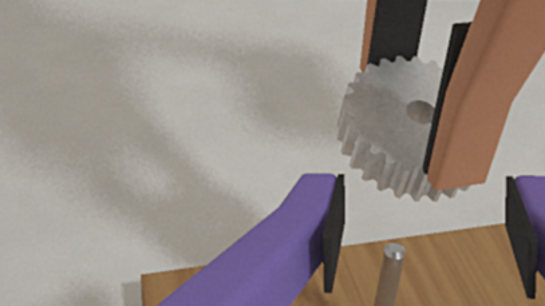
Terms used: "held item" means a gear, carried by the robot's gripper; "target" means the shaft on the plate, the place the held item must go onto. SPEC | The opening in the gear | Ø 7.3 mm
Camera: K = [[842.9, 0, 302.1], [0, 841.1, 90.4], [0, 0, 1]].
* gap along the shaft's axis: 33 mm
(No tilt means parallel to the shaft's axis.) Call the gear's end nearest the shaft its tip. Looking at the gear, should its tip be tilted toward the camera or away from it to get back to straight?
toward
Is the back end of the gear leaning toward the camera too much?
Yes
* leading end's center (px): (411, 139)
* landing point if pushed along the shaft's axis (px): (392, 238)
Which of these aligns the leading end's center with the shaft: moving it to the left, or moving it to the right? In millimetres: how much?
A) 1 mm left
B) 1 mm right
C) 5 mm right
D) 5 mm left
B
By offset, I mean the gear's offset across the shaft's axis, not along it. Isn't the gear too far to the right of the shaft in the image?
No
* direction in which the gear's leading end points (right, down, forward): [-0.14, 0.68, 0.72]
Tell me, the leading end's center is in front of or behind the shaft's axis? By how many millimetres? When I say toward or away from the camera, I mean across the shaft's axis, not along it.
3 mm behind
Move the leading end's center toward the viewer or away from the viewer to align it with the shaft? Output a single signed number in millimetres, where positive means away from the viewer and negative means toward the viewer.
-3
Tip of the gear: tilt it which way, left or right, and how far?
6° to the right
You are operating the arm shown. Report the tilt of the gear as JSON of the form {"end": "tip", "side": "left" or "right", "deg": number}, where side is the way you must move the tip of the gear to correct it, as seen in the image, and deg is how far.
{"end": "tip", "side": "right", "deg": 6}
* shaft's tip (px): (395, 248)
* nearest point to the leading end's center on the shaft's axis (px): (415, 148)
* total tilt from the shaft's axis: 13 deg
